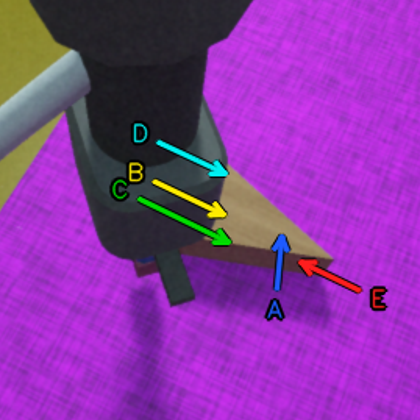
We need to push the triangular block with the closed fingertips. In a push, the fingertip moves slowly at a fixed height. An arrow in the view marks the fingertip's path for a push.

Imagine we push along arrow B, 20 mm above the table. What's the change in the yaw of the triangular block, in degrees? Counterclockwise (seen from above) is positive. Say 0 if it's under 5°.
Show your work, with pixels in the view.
The push goes from [154, 181] to [223, 214].
In the view, it goes mostly right.
The center of mass is at [236, 224].
The push's line passes through the center of mass.
Pushing right, through the center of mass, slides it with almost no turn.
Answer: 0
